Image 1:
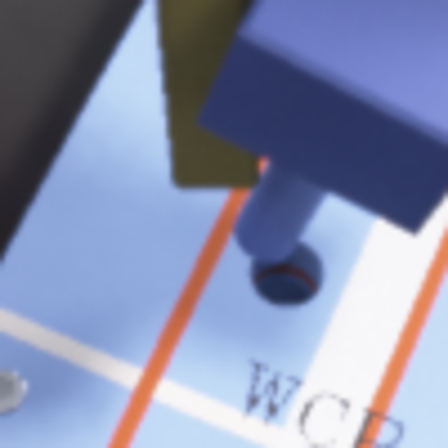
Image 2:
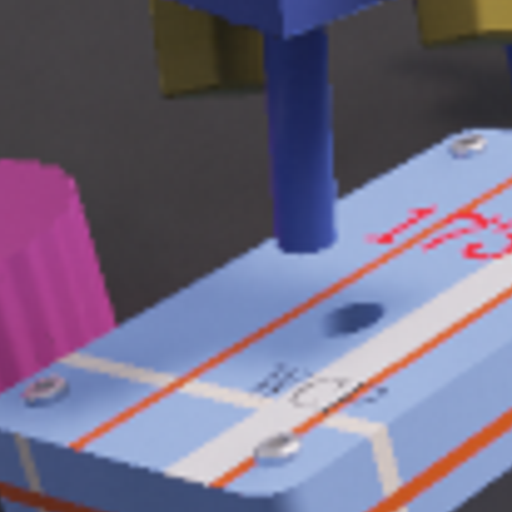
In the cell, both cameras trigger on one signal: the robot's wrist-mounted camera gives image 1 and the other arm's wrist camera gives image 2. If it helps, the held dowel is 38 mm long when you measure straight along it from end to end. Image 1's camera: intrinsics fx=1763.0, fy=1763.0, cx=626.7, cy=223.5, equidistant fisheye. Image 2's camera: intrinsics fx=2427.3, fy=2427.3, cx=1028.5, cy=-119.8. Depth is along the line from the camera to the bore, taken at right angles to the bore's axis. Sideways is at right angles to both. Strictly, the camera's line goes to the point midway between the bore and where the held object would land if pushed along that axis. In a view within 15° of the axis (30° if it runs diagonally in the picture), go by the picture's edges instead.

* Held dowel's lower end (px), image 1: (265, 232)
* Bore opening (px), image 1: (286, 272)
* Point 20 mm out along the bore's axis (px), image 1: (302, 171)
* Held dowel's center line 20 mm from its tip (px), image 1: (330, 122)
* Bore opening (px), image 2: (349, 319)
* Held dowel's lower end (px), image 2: (306, 240)
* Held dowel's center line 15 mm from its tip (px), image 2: (298, 92)
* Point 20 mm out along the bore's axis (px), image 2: (299, 124)
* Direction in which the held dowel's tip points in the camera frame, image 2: [-0.05, 0.95, 0.32]
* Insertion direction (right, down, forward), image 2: [0.15, 0.94, 0.29]
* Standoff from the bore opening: 8.3 mm
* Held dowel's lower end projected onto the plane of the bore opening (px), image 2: (327, 320)
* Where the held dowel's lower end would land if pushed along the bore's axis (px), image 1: (260, 271)
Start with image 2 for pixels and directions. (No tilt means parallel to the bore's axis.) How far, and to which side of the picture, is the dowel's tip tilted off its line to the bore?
10° to the left
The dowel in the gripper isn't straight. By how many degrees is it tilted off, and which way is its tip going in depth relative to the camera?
6°, tip away from the camera
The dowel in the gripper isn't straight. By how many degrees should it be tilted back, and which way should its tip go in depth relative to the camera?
6°, tip toward the camera
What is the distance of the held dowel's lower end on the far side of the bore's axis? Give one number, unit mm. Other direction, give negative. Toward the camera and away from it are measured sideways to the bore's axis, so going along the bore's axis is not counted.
1.2
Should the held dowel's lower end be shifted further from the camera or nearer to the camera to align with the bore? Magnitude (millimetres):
1.2 mm nearer
